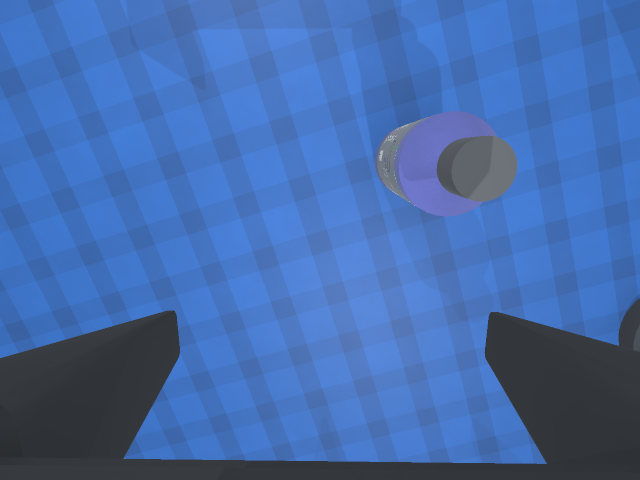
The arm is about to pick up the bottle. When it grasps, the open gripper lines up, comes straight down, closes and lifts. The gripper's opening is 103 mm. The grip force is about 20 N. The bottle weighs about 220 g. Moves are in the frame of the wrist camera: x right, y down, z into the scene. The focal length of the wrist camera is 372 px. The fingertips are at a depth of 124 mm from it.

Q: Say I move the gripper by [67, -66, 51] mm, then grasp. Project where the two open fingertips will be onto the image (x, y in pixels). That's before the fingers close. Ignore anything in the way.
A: [359, 167] and [579, 167]

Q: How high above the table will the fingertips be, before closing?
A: 133 mm

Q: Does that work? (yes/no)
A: yes
